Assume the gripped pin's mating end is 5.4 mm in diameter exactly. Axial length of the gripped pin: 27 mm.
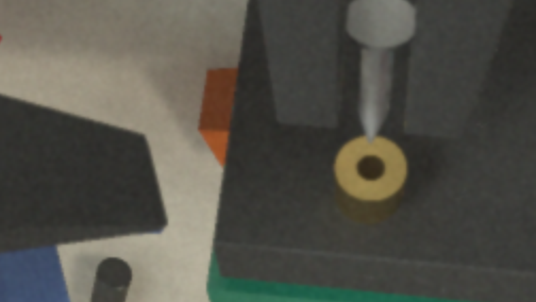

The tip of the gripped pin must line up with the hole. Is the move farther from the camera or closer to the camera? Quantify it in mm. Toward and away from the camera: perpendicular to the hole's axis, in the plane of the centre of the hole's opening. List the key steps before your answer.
Tip at (370, 142), hole at (370, 167)
Gap along the axis ≈ 12.8 mm
Pushed straight in, it lands at (367, 177)
Its miss has a component of 9.8 px closer to the camera
Scale that way ≈ 4.65 px/mm
Offset = 9.8 / 4.65 = 2.1 mm
Answer: Farther, 2.1 mm
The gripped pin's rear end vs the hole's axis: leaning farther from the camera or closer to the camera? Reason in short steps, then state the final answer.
If it were straight, the gripped pin would be seen about 31° from end-on
It's seen about 43° from end-on
Its rear end leans 43 - 31 = 12° farther from the camera, so its tip points closer to the camera
Answer: Farther
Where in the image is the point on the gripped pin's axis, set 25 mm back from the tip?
(380, 29)
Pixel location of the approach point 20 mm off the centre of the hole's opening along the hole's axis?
(376, 109)
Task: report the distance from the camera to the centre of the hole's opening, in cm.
19.7 cm
